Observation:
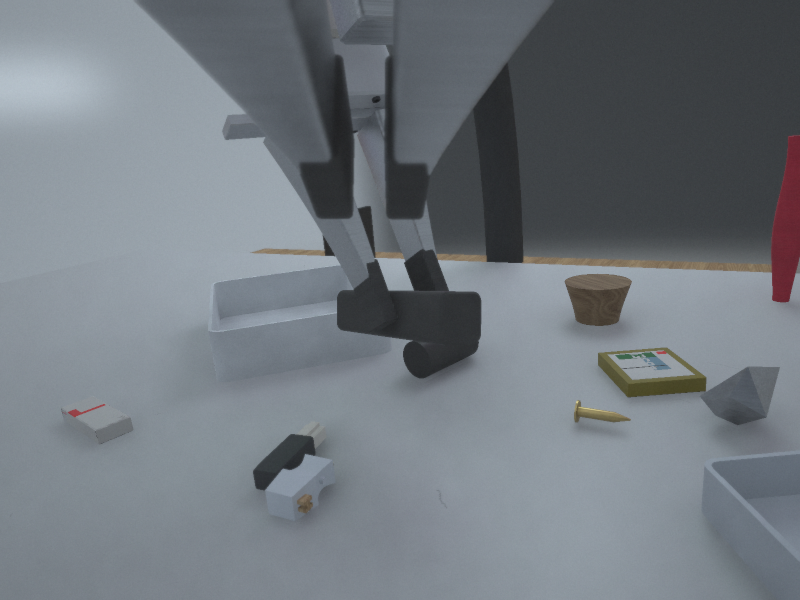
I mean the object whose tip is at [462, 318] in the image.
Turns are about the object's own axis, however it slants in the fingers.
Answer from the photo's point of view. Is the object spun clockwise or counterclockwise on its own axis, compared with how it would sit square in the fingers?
clockwise
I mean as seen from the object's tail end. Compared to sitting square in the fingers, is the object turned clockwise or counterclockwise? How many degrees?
12° counterclockwise
